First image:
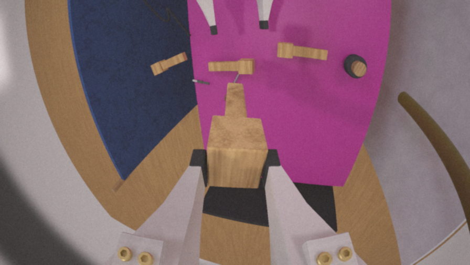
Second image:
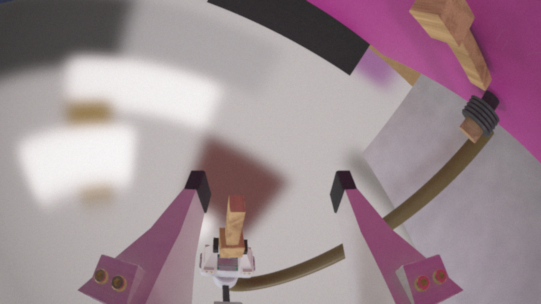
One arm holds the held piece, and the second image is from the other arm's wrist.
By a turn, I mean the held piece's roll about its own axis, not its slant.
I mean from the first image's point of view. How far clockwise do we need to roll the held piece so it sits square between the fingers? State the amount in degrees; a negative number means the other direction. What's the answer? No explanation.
-5
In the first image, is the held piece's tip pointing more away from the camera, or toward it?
away
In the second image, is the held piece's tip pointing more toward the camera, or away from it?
toward
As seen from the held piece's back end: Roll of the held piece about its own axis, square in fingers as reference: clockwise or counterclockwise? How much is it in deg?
5° clockwise
